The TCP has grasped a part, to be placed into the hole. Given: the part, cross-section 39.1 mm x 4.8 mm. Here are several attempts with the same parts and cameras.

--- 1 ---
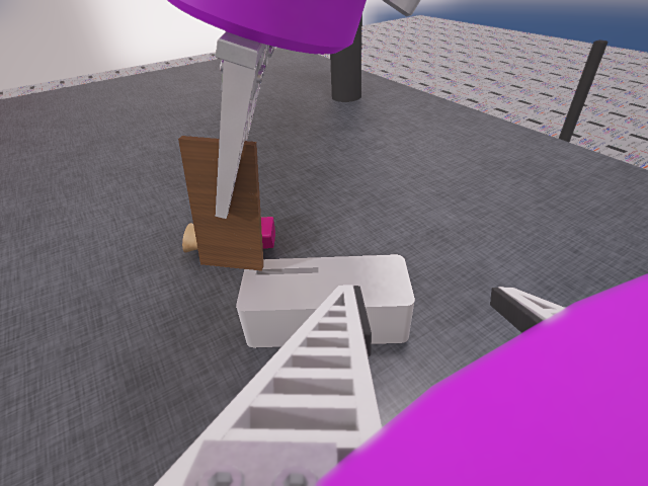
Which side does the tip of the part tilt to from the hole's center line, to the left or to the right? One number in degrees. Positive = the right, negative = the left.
-6

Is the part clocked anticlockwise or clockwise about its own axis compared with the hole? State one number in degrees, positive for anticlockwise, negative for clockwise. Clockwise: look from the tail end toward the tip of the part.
-6

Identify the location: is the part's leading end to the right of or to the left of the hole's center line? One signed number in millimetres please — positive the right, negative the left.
-32.6
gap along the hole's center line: 4.2 mm

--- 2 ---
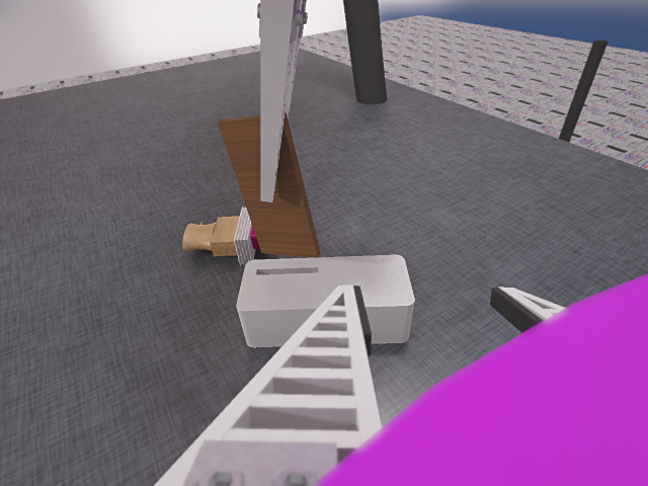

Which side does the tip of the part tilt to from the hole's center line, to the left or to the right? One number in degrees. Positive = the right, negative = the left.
8

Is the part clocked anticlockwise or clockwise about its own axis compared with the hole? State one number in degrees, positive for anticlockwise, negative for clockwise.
-24

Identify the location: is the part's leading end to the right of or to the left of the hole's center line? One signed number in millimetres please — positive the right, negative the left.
3.4
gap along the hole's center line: 15.7 mm

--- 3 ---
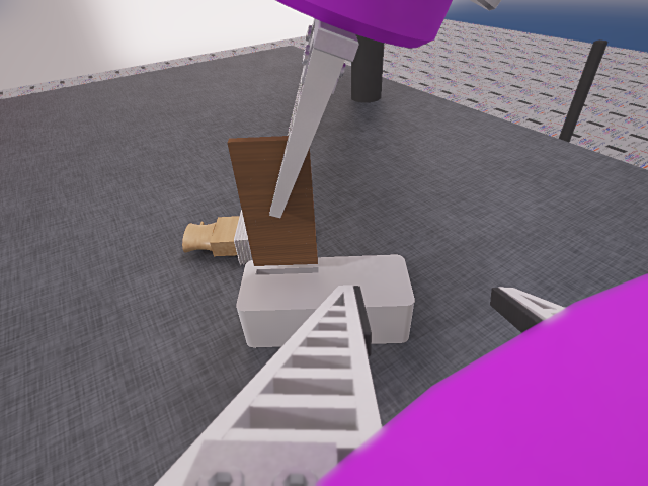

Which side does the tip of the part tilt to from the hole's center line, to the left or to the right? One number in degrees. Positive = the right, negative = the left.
0

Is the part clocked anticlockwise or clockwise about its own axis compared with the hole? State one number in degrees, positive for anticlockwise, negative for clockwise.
0

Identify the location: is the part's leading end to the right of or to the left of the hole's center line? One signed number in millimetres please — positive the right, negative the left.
0.0
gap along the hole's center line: 7.1 mm

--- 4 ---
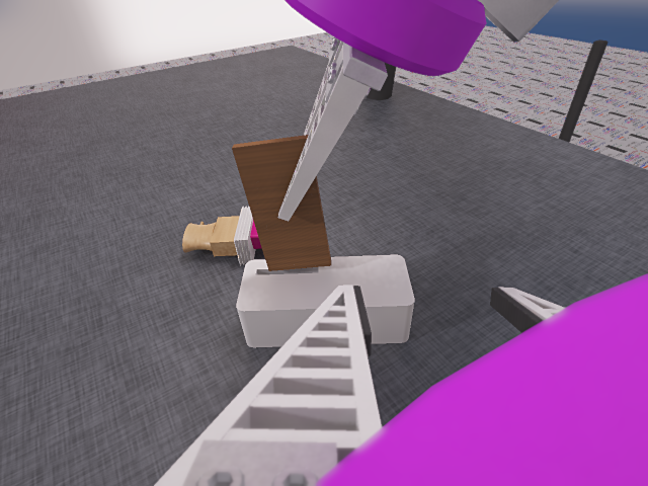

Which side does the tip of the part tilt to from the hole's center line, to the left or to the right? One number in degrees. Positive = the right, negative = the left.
5

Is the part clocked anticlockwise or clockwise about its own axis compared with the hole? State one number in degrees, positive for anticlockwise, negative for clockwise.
-3

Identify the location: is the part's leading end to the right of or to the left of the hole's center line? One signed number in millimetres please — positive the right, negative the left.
8.3
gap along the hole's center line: 4.3 mm

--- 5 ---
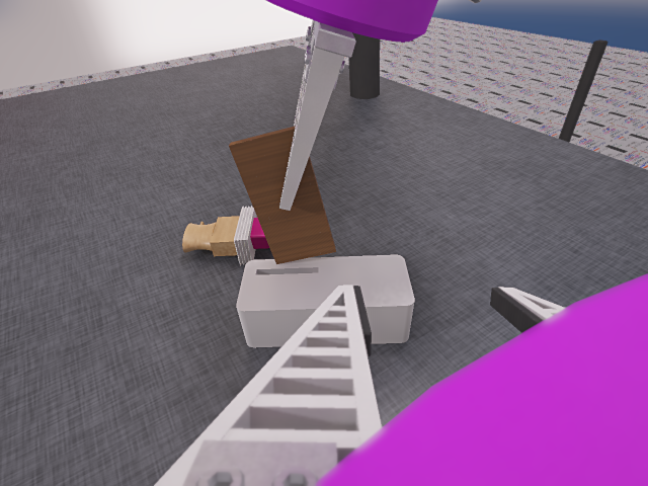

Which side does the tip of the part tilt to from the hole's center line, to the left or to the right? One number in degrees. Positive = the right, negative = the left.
11

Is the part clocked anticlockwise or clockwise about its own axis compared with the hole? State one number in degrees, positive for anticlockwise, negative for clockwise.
1

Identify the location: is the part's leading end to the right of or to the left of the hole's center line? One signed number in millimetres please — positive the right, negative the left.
13.0
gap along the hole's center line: 4.2 mm

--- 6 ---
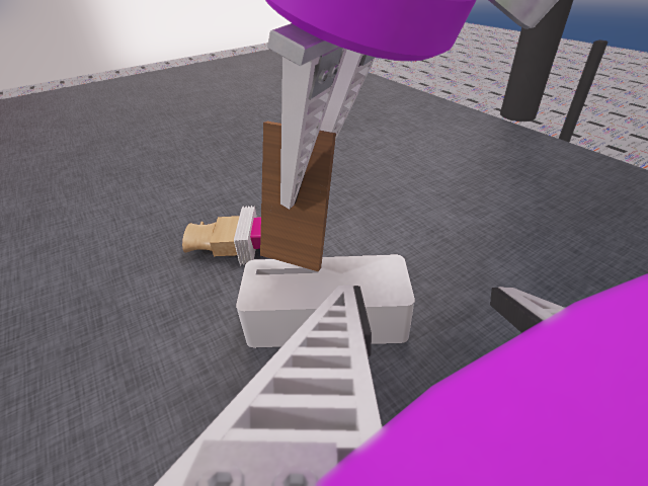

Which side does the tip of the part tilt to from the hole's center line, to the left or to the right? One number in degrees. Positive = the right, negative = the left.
-10

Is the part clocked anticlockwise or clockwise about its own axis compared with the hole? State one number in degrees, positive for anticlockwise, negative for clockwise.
-21

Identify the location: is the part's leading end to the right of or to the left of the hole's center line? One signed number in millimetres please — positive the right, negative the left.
2.6
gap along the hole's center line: 7.6 mm

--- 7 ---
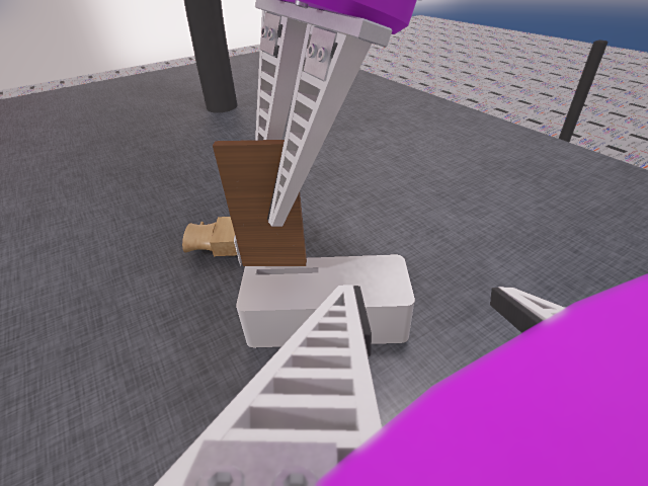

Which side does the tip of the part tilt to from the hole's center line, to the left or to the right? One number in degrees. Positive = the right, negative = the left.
0

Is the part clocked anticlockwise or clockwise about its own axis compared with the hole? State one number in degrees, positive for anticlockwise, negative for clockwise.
-3

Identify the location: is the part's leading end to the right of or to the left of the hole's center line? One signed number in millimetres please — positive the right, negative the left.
-6.8
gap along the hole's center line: 6.5 mm

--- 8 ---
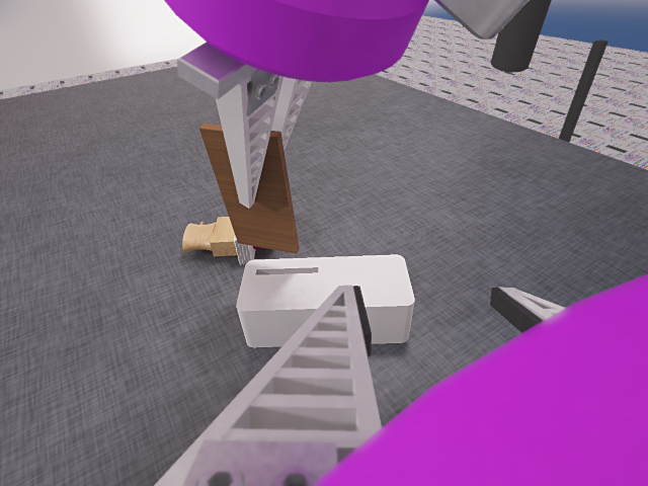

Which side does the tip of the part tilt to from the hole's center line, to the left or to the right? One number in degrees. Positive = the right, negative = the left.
2

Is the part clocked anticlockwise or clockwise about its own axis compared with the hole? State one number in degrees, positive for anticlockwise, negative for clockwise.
-17

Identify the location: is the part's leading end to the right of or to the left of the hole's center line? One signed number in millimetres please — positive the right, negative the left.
-9.1
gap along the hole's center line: 15.3 mm
